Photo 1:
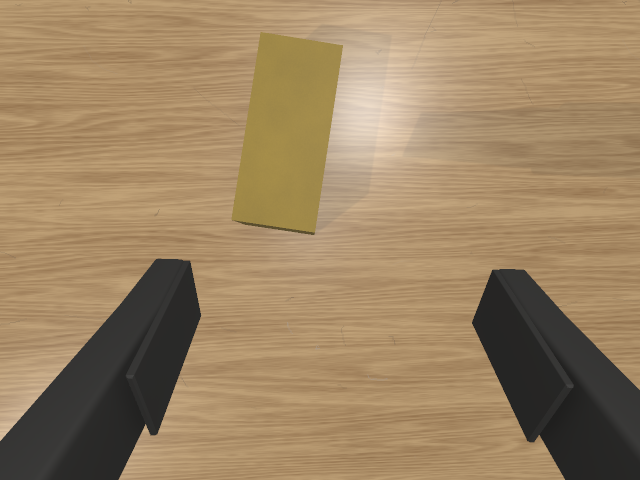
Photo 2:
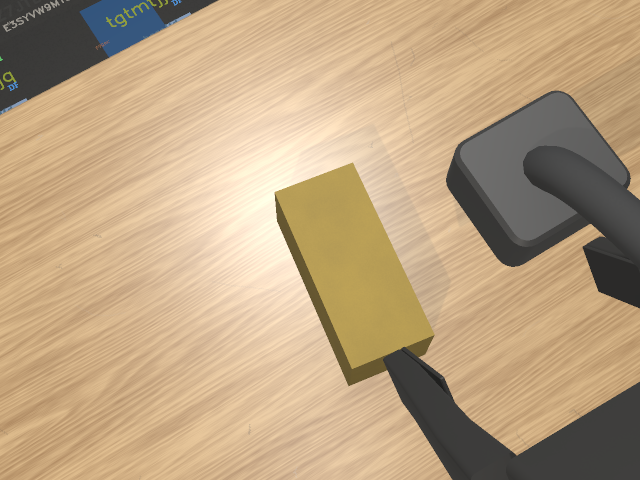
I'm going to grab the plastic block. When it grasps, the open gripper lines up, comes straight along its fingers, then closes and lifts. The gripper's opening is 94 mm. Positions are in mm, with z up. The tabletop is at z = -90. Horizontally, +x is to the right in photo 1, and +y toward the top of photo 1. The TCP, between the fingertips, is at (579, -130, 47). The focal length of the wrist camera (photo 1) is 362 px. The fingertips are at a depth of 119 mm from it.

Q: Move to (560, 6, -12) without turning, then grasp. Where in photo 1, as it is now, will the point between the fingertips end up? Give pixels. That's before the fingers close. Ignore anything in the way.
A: (291, 5)

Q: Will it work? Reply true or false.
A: false
